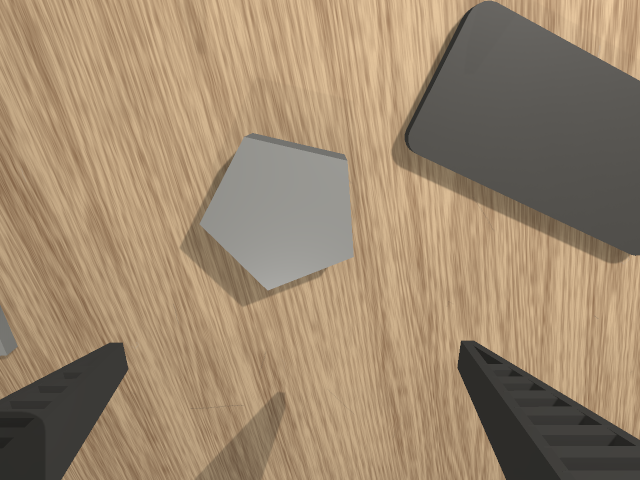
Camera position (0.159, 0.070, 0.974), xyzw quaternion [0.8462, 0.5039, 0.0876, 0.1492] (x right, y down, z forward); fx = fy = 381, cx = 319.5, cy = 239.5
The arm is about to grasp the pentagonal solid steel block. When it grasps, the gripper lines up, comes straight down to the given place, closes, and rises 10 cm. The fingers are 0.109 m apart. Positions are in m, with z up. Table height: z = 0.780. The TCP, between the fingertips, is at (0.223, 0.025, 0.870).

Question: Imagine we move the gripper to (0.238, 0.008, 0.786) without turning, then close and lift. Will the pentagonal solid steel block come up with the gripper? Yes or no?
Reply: No

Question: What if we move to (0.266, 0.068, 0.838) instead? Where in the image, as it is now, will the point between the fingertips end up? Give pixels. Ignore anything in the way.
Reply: (437, 343)

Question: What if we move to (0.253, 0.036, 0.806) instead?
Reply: (349, 311)
